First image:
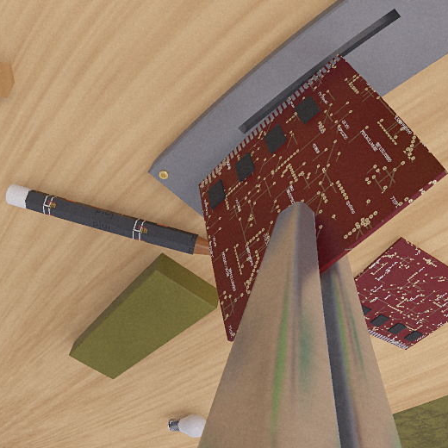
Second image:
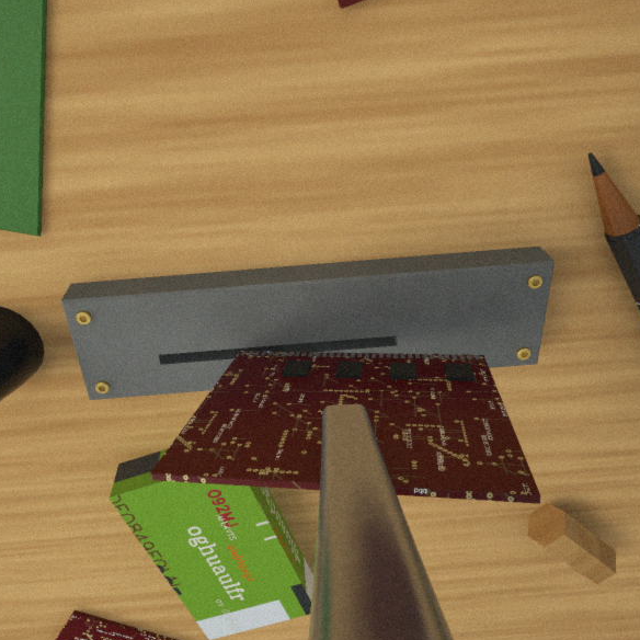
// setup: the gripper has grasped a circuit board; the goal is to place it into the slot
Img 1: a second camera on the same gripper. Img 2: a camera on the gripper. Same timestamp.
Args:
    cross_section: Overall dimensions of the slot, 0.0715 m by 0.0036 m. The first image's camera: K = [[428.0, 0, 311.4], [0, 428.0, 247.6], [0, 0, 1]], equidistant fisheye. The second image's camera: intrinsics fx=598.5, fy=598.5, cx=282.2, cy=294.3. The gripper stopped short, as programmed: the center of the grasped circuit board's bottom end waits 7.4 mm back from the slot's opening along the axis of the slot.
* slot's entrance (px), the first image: (313, 73)
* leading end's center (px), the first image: (265, 121)
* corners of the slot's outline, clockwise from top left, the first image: (237, 128), (394, 8), (400, 16), (244, 134)
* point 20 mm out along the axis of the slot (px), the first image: (311, 95)
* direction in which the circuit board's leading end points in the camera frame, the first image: [-0.29, -0.70, 0.65]
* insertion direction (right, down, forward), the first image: [0.03, -0.69, 0.73]
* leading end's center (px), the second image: (357, 355)
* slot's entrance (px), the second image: (278, 350)
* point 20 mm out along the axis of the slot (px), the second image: (281, 391)
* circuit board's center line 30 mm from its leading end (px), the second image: (349, 398)
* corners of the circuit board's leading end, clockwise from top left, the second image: (244, 350), (478, 354), (478, 360), (245, 355)
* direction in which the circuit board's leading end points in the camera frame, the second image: [0.18, -0.25, 0.95]
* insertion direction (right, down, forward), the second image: [-0.04, -0.48, 0.88]
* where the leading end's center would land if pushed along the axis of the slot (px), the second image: (353, 341)
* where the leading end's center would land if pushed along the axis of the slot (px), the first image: (267, 112)
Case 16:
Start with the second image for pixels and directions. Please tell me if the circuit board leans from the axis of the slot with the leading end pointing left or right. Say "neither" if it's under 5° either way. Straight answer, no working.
right
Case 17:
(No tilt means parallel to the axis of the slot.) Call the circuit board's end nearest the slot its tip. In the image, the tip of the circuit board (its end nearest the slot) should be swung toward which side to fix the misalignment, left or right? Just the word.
left
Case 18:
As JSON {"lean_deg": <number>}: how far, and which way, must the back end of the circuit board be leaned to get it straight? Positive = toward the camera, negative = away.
{"lean_deg": -16}
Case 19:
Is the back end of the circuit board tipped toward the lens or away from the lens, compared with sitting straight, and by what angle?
Toward the lens, 16°
